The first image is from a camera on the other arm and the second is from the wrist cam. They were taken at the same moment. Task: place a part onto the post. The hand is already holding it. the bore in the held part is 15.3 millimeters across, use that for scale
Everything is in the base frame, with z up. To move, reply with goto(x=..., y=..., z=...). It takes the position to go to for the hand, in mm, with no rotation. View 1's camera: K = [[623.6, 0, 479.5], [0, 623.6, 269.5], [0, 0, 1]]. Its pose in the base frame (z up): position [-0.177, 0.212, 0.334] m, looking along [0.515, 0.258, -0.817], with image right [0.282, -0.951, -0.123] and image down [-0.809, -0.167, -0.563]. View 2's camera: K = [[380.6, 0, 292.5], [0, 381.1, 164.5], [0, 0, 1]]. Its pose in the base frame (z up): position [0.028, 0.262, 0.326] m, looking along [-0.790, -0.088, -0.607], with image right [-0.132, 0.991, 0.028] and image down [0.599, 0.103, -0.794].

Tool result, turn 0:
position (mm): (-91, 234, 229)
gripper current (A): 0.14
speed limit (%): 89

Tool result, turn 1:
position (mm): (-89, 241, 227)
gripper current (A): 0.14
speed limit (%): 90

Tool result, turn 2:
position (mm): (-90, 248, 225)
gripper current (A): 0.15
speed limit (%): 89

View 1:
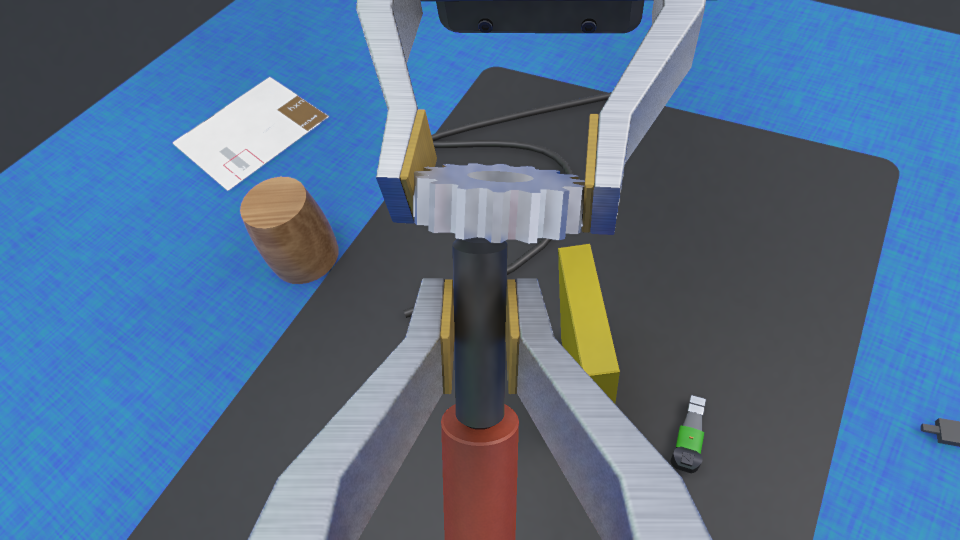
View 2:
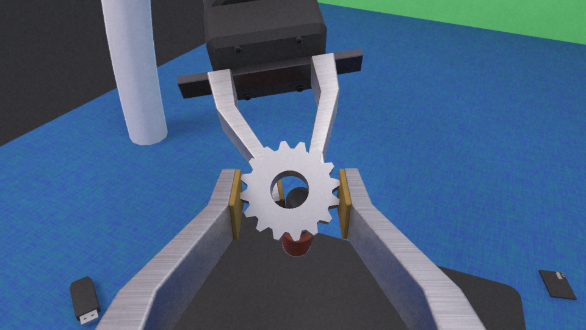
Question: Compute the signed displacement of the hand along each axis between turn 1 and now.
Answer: (-1, 7, -2)

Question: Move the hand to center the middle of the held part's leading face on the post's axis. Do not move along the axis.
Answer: goto(x=-89, y=253, z=224)
